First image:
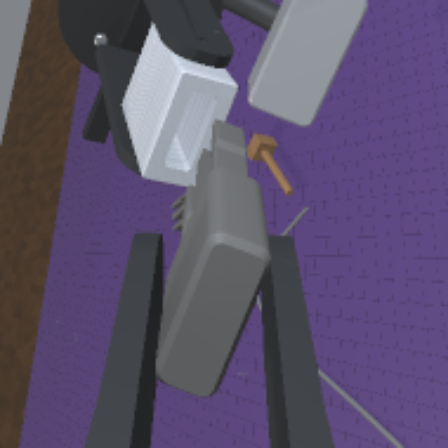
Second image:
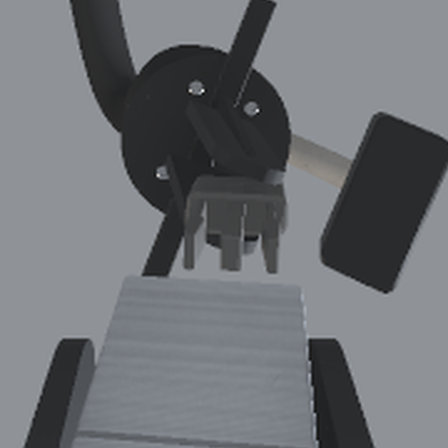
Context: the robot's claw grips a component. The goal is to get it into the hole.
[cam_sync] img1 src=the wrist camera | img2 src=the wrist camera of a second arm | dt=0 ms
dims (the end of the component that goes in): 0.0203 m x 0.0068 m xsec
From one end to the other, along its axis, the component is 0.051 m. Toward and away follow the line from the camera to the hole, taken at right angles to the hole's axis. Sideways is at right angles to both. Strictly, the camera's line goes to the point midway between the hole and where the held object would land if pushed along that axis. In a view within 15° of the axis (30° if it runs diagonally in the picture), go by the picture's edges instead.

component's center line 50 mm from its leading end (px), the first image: (212, 316)

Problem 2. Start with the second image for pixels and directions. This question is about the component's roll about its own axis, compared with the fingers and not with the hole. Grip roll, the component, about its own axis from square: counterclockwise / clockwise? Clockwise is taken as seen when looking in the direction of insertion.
clockwise
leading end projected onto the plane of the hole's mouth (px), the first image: (195, 123)

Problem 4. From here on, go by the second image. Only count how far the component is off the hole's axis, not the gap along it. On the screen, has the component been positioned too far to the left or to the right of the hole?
It has been positioned too far to the right.

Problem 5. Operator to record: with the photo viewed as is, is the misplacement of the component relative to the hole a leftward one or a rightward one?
Rightward
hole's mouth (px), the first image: (190, 131)
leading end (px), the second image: (230, 254)
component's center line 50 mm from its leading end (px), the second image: (238, 195)
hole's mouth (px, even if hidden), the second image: (211, 318)
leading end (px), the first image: (214, 160)

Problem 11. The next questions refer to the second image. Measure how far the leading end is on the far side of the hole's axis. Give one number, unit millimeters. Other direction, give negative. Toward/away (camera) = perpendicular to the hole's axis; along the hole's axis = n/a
-0.6

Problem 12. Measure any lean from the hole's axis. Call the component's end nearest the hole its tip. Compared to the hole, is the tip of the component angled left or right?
Left.
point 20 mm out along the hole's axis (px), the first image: (212, 175)

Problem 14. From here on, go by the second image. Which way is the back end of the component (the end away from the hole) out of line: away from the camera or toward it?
Away from the camera

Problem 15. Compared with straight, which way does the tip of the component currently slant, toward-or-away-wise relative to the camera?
Toward the camera
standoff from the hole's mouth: 17.6 mm
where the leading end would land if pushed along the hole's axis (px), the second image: (225, 317)

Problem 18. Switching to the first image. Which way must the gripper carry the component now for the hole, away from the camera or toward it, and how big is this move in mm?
Away from the camera, 1.3 mm.
